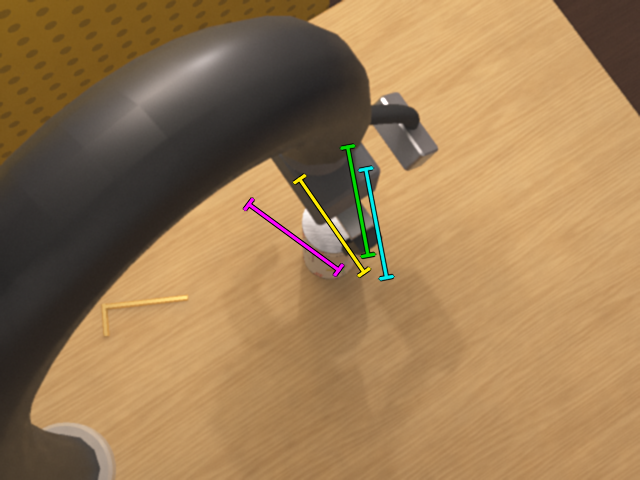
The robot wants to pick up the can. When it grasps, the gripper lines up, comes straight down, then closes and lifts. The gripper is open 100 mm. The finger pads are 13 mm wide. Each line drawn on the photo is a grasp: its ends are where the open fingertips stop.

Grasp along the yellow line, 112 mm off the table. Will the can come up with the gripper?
Yes.

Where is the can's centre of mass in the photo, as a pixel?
(331, 238)
